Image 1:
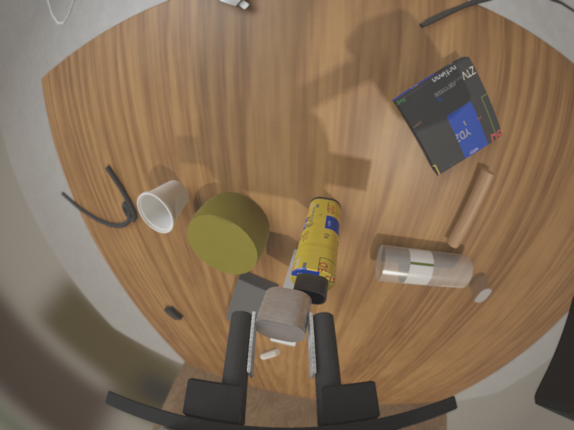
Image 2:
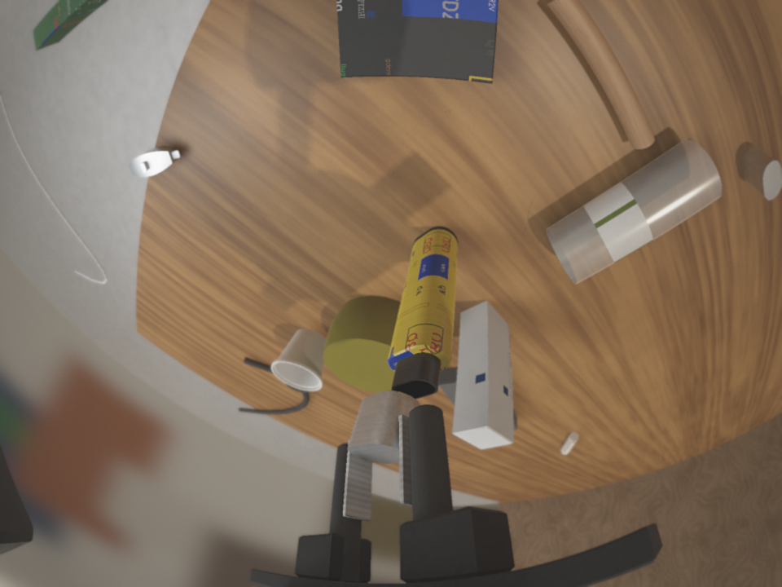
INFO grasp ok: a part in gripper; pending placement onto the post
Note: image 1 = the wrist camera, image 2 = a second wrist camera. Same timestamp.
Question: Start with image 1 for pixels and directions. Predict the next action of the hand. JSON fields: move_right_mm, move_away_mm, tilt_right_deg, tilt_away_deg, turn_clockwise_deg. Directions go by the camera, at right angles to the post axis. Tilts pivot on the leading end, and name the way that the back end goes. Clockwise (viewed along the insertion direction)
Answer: {"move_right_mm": 9.2, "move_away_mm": 0.4, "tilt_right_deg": 0, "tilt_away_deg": 3, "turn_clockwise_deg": 1}

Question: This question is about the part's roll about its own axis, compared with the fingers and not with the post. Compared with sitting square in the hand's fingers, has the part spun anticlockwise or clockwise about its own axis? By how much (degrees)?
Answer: Clockwise, 1°
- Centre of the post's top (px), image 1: (309, 297)
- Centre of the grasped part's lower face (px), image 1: (288, 298)
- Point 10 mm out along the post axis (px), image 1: (305, 314)
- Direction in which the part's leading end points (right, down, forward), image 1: [0.21, -0.51, 0.83]
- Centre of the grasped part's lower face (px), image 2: (391, 404)
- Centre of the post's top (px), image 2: (414, 390)
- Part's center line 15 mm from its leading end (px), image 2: (380, 444)
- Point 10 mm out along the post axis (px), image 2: (409, 417)
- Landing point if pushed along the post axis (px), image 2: (392, 395)
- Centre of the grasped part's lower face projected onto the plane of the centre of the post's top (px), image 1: (290, 292)

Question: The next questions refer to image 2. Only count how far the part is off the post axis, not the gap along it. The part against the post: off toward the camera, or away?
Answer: away

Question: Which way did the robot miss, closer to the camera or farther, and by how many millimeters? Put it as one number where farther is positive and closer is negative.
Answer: +6.4 mm
